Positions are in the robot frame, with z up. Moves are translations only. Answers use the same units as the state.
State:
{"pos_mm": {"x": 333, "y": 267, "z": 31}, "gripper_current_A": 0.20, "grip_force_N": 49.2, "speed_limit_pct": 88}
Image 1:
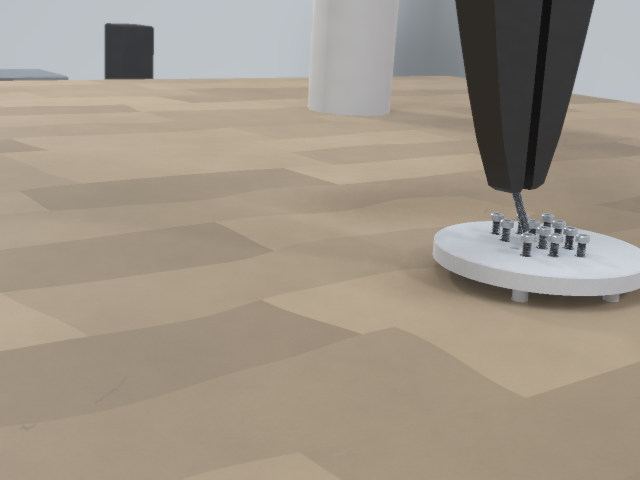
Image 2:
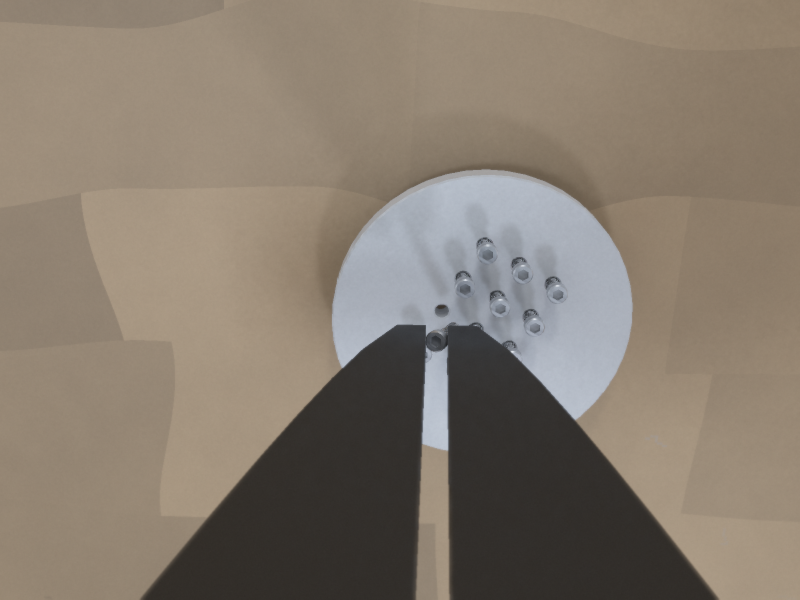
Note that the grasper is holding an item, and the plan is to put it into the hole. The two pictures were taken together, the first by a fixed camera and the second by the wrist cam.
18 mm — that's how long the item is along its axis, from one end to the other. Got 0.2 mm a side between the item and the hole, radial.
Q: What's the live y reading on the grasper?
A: 267 mm

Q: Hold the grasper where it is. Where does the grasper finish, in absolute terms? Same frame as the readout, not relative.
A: {"x": 333, "y": 267, "z": 31}
